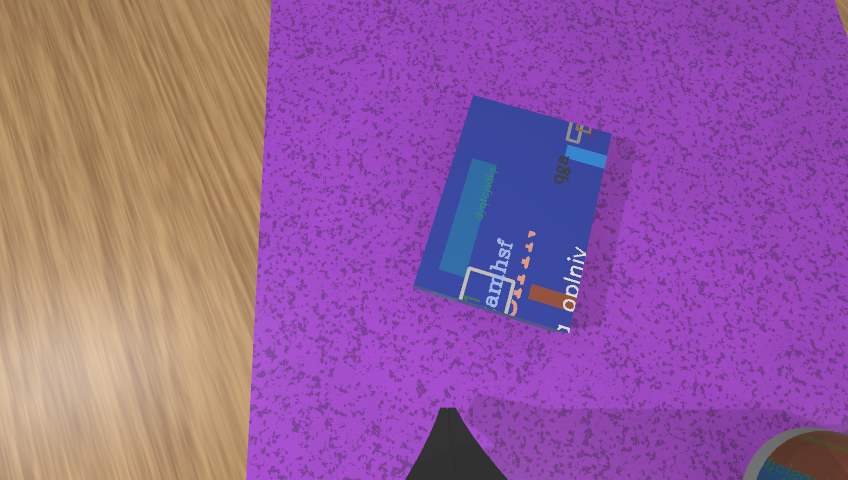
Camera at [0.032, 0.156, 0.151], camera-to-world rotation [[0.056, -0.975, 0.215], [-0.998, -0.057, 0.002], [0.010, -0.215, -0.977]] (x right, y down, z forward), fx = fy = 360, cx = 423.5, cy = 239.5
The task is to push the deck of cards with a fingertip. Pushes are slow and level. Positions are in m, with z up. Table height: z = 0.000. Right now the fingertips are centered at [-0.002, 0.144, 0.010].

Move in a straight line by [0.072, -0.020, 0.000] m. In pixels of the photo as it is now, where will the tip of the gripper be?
[505, 226]

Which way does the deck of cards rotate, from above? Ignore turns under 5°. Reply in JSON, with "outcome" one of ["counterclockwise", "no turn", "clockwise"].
{"outcome": "no turn"}

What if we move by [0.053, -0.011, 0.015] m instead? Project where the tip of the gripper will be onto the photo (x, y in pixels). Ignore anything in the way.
[488, 268]
